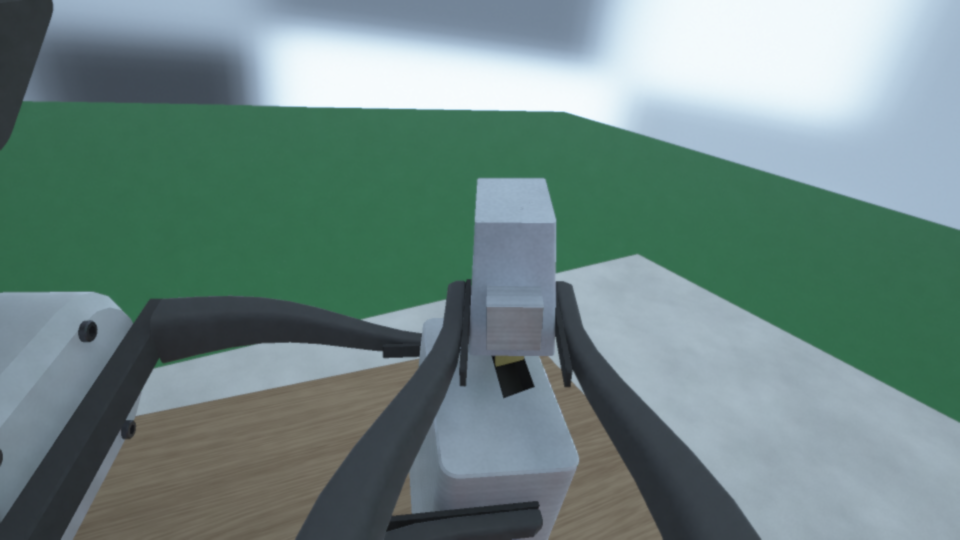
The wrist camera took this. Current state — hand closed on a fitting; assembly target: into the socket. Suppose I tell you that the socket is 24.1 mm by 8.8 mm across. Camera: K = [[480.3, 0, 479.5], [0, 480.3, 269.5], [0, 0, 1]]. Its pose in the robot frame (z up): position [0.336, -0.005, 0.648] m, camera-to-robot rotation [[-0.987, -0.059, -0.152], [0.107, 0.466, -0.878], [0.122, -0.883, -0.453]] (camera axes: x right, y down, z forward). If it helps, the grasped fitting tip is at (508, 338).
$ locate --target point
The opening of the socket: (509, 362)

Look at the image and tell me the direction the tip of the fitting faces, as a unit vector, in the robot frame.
[-0.14, -0.06, -0.99]
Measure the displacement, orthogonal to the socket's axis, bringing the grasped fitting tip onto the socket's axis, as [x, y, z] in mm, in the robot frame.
[-0.4, 4.0, -0.3]
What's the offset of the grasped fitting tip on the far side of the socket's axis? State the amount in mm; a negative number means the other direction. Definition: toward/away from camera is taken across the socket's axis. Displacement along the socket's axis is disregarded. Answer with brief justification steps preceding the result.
Tip at (508, 338), socket at (509, 362)
Gap along the axis ≈ 4.4 mm
Pushed straight in, it lands at (505, 351)
Its miss has a component of 9.4 px further from the camera
Scale that way ≈ 2.56 px/mm
Offset = 9.4 / 2.56 = 3.7 mm
Final answer: +3.7
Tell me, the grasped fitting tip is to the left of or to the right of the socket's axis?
left
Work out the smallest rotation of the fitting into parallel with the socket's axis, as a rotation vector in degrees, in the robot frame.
[-1, -9, 1]
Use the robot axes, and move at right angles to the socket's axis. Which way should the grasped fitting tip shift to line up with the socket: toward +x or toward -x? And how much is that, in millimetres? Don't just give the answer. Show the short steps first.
Move to the right ≈ 1.6 mm, along [-0.95, 0.30, -0.04]
Move further from the camera ≈ -3.7 mm, along [-0.30, -0.95, 0.07]
x: 1.6 × -0.95 + -3.7 × -0.3 = -0.4 mm
Final answer: 0.4 mm -x
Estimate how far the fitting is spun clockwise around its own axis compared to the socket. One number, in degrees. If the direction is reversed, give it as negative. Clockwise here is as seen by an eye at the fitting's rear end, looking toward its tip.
+11
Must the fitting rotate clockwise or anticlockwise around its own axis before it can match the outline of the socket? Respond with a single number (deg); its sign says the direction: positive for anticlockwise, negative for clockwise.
+11
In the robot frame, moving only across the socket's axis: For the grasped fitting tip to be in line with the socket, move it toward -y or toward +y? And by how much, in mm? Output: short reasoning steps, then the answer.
Move to the right ≈ 1.6 mm, along [-0.95, 0.30, -0.04]
Move further from the camera ≈ -3.7 mm, along [-0.30, -0.95, 0.07]
y: 1.6 × 0.3 + -3.7 × -0.95 = 4.0 mm
Final answer: 4.0 mm +y
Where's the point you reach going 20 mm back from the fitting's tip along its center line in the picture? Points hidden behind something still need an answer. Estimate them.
(510, 272)
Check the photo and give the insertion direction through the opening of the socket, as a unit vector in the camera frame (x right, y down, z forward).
[-0.15, 0.84, 0.52]
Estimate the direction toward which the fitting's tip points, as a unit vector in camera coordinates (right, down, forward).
[0.01, 0.85, 0.52]
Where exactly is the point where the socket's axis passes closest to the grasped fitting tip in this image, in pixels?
(512, 349)
